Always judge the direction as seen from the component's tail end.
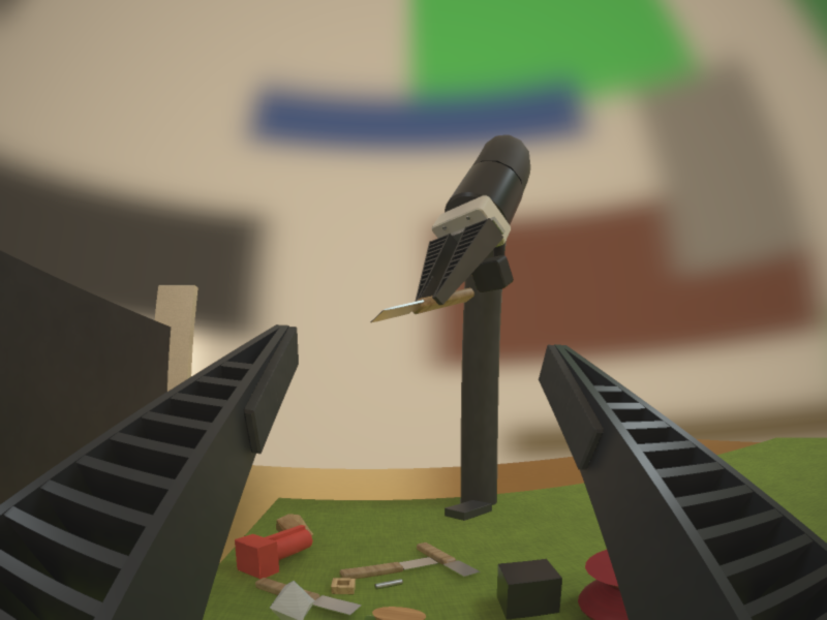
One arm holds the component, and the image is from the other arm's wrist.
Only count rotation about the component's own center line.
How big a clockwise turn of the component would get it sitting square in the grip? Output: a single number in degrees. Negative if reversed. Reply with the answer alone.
-18.8

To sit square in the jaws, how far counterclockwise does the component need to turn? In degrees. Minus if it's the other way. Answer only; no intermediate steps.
+18.8
